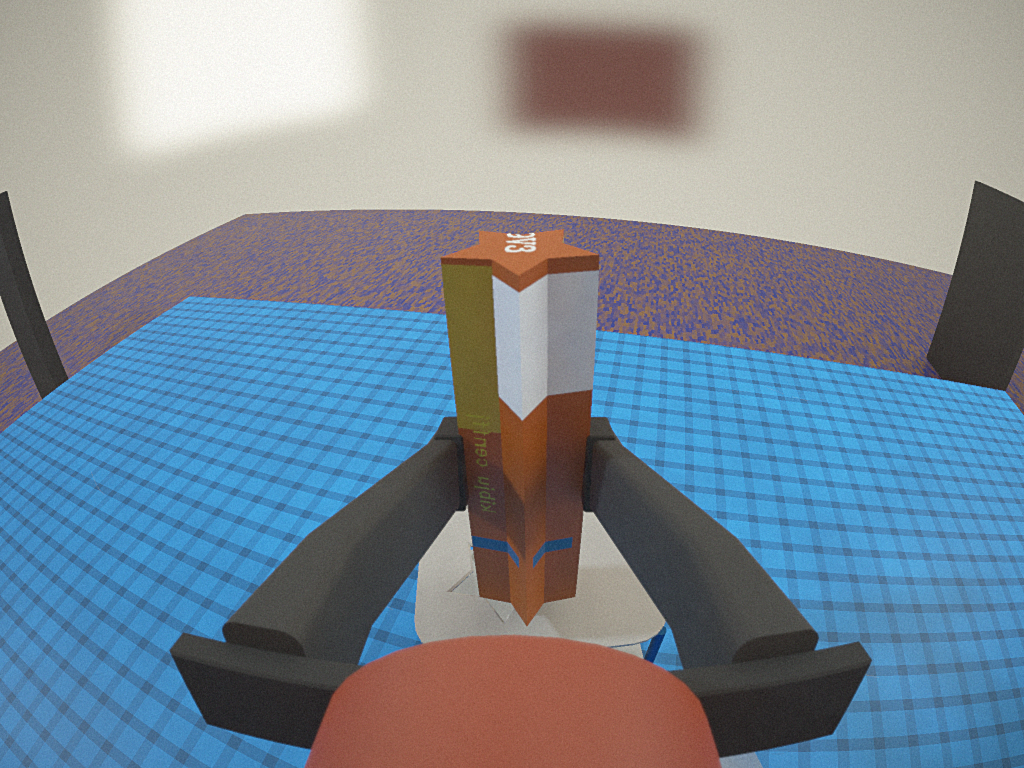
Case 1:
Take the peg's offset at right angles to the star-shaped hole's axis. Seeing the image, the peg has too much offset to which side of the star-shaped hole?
The right
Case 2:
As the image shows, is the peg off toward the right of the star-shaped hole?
Yes
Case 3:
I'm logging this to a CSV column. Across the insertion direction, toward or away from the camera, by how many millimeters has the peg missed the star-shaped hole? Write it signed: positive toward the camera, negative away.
13
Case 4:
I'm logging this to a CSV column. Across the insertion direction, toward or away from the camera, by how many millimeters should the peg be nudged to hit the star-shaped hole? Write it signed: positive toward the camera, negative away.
-13
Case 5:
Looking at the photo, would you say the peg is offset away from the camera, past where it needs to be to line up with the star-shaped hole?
No
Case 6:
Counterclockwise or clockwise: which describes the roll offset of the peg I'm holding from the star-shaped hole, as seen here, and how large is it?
Clockwise, 5°.
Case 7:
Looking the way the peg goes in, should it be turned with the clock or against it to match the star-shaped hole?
Against it
